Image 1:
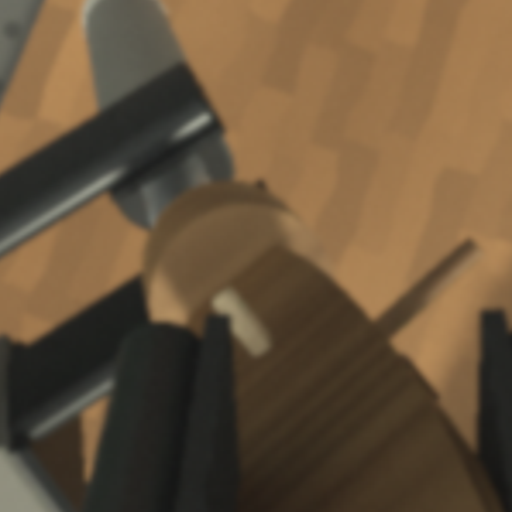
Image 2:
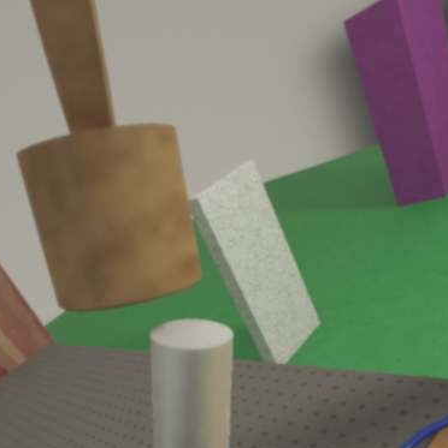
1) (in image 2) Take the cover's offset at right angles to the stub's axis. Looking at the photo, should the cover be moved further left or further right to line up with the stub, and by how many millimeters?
Further right, 6 mm
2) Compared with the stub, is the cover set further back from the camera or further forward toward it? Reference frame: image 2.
Further back
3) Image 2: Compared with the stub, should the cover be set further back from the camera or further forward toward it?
Further forward
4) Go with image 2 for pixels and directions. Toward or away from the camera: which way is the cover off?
Away from the camera
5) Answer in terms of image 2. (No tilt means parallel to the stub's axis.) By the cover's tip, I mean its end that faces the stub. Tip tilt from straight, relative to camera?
5° toward the camera.
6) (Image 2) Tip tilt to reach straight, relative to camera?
5° away from the camera.
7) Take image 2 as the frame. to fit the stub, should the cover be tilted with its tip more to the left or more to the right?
left
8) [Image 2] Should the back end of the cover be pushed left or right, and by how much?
Right, 10°
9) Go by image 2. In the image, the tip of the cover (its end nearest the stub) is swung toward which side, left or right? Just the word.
right
